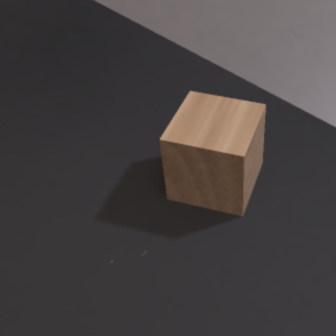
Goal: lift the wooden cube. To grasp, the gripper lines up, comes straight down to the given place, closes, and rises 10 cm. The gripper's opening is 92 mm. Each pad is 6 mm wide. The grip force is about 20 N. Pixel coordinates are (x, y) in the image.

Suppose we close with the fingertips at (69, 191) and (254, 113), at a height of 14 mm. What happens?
It slips out as the fingers close.
